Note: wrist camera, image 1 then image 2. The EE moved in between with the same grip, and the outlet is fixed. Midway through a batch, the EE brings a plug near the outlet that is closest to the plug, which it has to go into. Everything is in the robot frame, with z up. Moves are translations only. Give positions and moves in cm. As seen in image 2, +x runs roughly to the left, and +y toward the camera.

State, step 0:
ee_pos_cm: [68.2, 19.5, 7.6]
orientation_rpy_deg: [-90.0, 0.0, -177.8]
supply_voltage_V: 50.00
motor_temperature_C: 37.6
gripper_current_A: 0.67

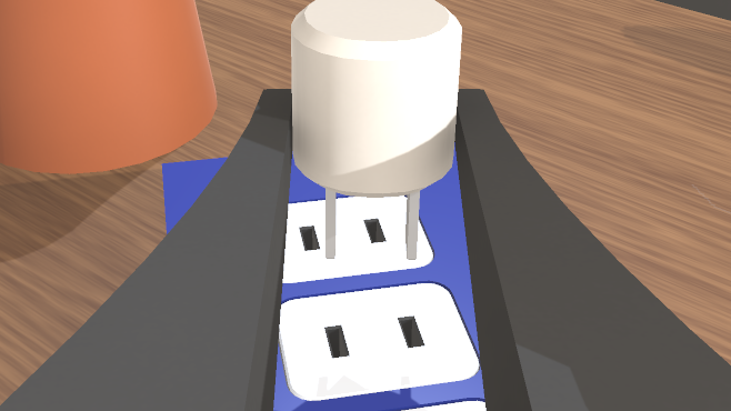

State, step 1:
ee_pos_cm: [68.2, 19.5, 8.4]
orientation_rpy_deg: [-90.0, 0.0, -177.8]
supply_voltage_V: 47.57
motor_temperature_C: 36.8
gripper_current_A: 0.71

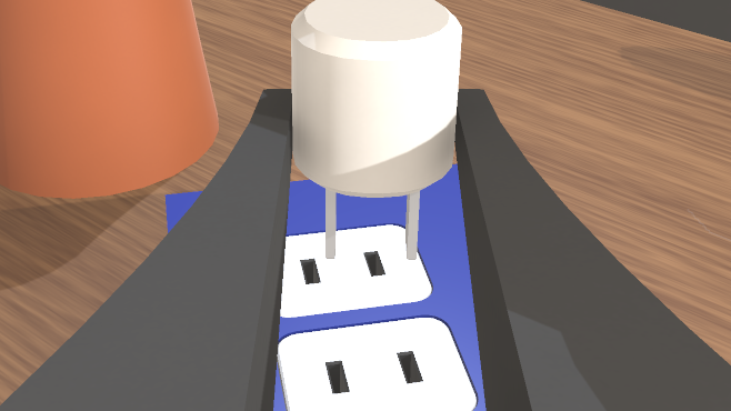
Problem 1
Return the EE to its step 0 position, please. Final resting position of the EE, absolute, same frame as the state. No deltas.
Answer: [68.2, 19.5, 7.6]
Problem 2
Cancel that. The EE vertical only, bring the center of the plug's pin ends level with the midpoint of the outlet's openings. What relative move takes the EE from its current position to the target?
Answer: [0.0, 0.0, -2.6]
